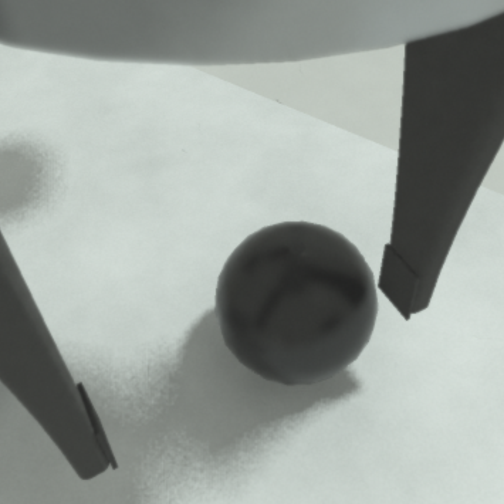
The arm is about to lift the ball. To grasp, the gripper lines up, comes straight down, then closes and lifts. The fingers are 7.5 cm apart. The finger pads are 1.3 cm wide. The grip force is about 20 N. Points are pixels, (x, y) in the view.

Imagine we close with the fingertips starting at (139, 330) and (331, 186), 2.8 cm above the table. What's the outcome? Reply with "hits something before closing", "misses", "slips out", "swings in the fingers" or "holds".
slips out
